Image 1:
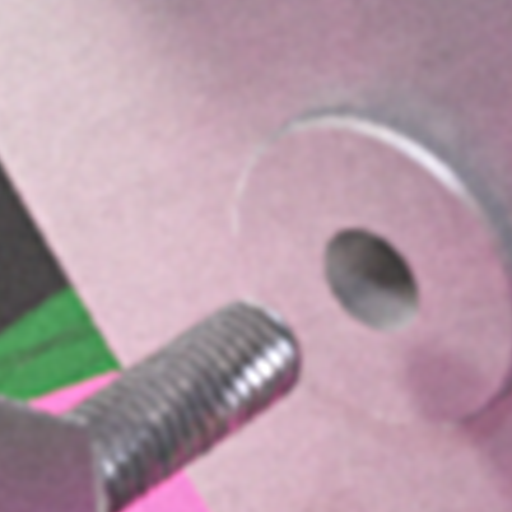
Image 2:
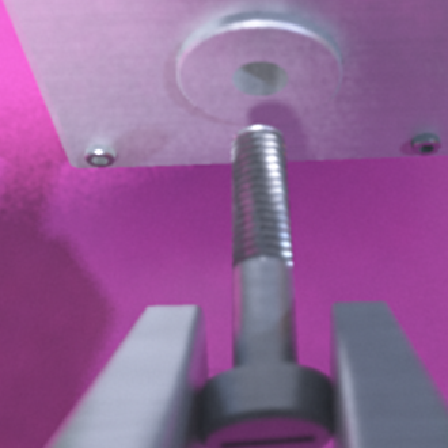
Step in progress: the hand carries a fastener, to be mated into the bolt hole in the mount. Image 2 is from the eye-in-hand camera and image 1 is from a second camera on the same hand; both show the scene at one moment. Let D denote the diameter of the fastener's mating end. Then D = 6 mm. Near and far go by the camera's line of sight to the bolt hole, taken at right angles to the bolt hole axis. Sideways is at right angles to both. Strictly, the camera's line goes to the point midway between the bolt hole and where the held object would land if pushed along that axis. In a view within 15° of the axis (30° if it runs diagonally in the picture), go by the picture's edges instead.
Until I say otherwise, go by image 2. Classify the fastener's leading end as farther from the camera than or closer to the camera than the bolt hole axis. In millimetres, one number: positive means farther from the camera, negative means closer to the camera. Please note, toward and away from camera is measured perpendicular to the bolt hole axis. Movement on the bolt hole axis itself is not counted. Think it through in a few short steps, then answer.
Image 2: tip at (258, 140), bolt hole at (260, 79)
Image 1: tip at (261, 346), bolt hole at (370, 280)
Let g be the gap along the axis, d the offset away from image 2's camera, and s the offset to the right in image 2
s ≈ -0.2 mm
In image 2 it looks 6.7 mm out along the axis: 0.79 g + 0.61 d = 6.7
In image 1 it looks -0.9 mm across the axis (down is positive): 0.96 d + 0.27 s = -0.9
Solving: g = 9.2 mm, d = -0.9 mm
Final answer: -0.9
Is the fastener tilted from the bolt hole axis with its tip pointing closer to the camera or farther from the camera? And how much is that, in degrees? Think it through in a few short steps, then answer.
If it were straight, the fastener would be seen about 56° from end-on
It's seen about 53° from end-on
Its rear end leans 56 - 53 = 3° closer to the camera, so its tip points farther from the camera
Final answer: 3 degrees farther
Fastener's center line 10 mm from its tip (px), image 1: (140, 429)
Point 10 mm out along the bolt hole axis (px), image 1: (262, 367)
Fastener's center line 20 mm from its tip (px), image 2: (264, 315)
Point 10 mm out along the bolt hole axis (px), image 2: (260, 151)
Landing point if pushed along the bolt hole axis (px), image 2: (258, 74)
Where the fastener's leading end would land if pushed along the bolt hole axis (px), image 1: (360, 267)
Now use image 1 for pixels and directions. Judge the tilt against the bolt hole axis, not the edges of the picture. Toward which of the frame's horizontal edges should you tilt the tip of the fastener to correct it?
Toward the top edge
